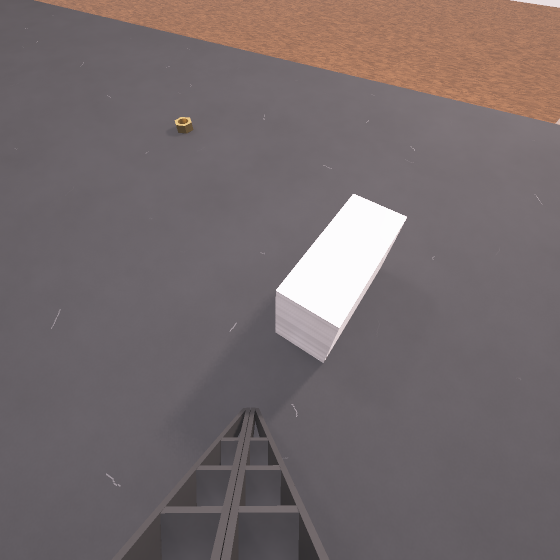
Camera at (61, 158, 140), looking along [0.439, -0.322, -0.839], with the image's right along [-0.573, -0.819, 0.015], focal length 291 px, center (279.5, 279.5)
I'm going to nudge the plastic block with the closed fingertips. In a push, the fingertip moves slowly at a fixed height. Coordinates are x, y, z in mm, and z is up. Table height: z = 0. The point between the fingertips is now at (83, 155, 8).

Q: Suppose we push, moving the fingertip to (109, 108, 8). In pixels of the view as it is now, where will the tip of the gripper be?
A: (302, 308)

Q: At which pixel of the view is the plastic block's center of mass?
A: (338, 277)

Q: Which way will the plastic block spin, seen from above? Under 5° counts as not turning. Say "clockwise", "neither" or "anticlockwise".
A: clockwise

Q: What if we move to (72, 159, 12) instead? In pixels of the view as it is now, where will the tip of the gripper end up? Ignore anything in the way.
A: (256, 443)

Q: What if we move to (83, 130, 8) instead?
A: (298, 378)
